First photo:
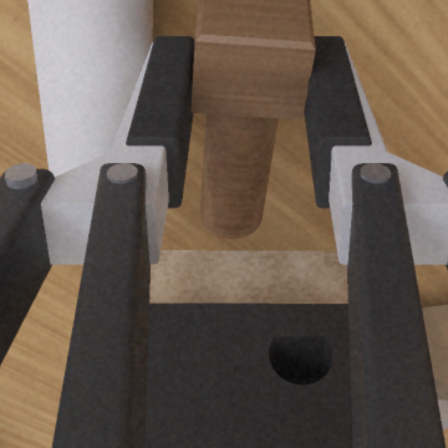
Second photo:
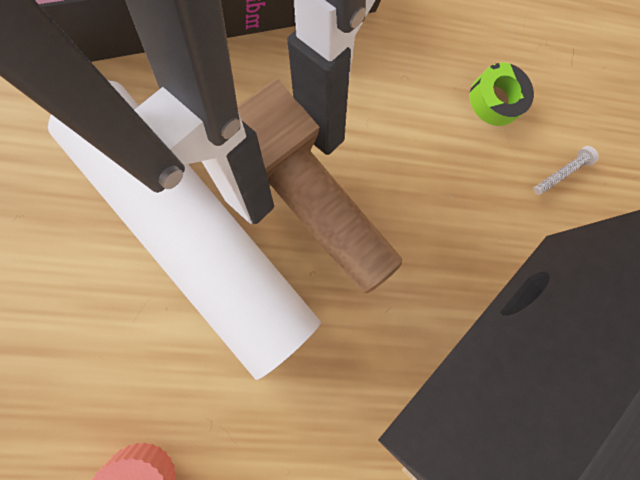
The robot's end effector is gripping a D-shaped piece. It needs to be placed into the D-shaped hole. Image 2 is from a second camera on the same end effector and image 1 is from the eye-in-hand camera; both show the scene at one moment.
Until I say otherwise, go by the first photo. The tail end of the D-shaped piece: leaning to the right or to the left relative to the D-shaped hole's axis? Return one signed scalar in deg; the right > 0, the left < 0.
5
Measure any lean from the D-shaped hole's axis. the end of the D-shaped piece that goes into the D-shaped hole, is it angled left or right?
left
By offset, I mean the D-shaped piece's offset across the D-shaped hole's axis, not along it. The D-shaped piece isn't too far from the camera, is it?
Yes, it is.
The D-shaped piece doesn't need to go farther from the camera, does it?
No, it doesn't.
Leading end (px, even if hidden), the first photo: (230, 215)
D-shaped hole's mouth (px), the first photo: (300, 353)
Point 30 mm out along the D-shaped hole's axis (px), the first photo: (307, 286)
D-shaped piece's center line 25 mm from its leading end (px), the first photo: (238, 147)
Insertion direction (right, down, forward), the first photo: [0.00, 0.76, 0.66]
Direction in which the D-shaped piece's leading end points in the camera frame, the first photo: [-0.09, 0.75, 0.65]
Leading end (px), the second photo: (384, 278)
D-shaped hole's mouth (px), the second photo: (524, 293)
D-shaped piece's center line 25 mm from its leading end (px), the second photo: (330, 215)
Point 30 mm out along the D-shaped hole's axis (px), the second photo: (444, 213)
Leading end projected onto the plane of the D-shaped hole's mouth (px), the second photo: (446, 340)
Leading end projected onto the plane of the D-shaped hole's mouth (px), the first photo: (231, 276)
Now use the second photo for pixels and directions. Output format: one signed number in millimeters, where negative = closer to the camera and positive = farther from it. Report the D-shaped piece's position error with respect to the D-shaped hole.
15.2
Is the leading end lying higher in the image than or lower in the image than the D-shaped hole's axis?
Lower
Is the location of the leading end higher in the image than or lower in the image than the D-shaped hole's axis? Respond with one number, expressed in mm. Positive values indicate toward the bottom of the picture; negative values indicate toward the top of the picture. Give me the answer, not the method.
24.7
